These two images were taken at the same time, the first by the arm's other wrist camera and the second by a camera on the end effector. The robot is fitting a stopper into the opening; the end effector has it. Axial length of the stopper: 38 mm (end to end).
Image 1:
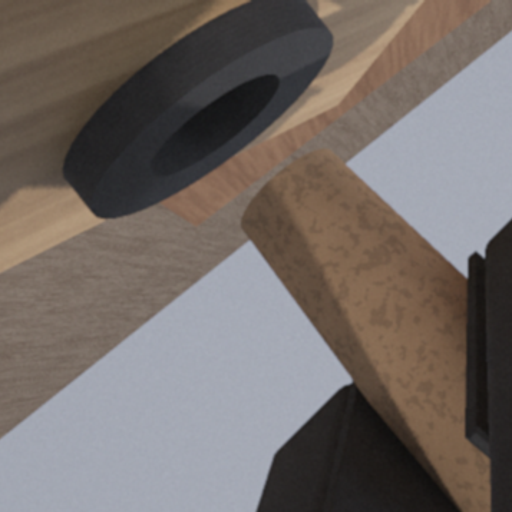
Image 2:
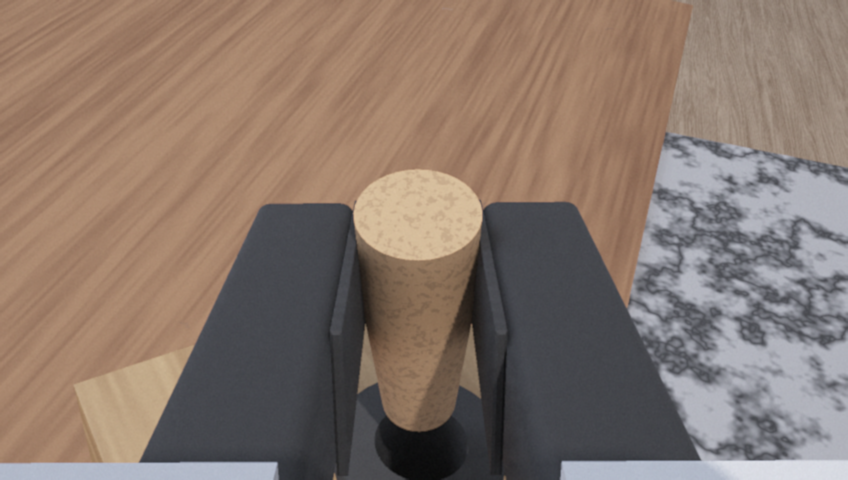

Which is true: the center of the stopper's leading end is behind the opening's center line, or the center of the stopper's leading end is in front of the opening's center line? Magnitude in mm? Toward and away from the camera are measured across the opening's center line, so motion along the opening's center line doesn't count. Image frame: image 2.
Behind, 1.0 mm
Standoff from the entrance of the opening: 8.3 mm
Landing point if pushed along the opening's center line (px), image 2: (413, 435)
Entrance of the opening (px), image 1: (215, 126)
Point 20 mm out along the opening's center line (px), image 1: (355, 304)
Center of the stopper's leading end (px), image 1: (287, 190)
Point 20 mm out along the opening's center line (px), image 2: (436, 349)
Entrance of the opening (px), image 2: (421, 441)

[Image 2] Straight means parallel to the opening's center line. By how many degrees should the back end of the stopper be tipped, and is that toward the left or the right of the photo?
4.8°, toward the right.

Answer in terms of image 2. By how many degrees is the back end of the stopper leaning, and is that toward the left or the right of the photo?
4.8°, toward the left.
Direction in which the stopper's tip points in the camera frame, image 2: [0.01, 0.68, 0.73]
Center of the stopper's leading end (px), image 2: (418, 399)
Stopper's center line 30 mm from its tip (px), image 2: (418, 259)
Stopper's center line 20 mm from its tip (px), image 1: (435, 357)
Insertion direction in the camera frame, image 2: [-0.09, 0.76, 0.64]
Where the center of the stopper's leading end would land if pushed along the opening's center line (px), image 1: (230, 117)

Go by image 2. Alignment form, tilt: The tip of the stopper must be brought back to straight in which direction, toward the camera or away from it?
The tip must be brought back 7.6° toward the camera.

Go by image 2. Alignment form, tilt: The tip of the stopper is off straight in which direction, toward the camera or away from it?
The tip is off straight by 7.6° away from the camera.
